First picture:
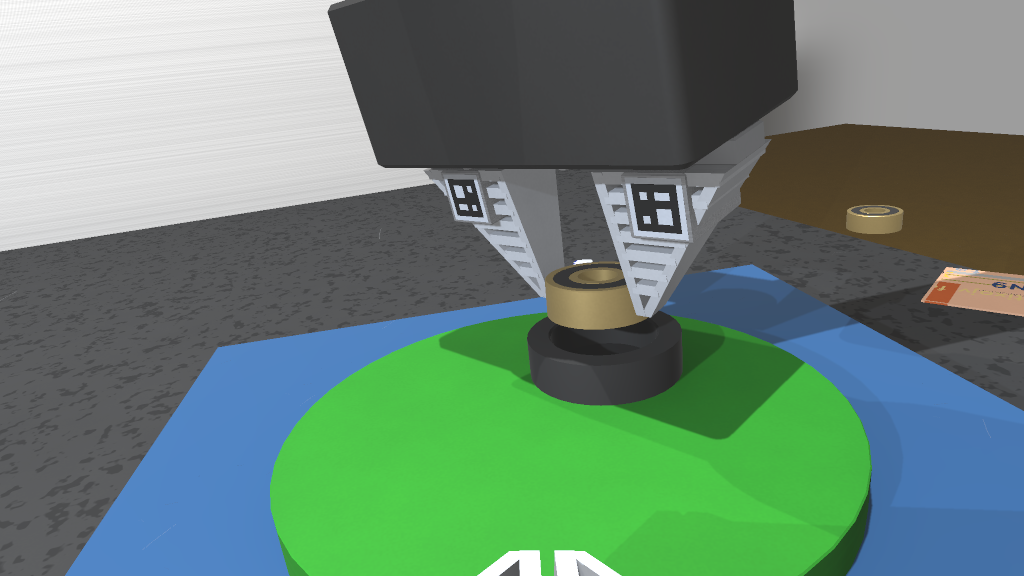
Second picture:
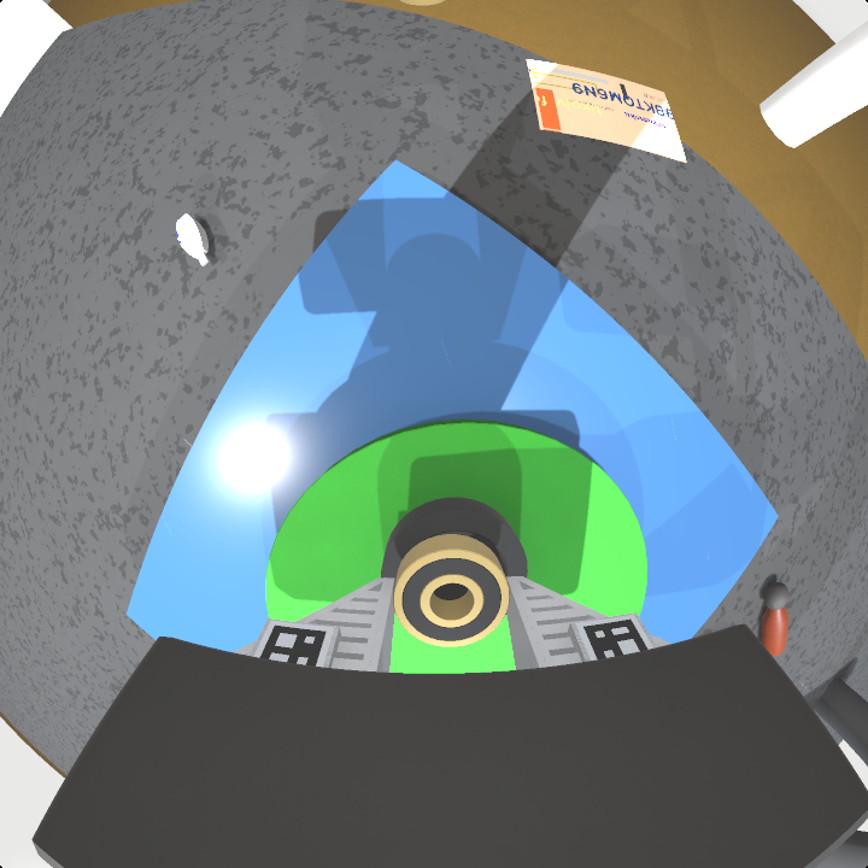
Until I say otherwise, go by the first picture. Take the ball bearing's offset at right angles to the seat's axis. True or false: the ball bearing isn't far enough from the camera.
False
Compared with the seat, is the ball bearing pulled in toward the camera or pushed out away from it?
Pushed out
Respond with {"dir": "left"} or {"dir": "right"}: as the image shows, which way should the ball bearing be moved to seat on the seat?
{"dir": "right"}
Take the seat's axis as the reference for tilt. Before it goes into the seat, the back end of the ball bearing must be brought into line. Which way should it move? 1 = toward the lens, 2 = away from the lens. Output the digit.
1
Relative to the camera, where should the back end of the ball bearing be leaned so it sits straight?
Toward the camera
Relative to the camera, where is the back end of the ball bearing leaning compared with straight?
Away from the camera
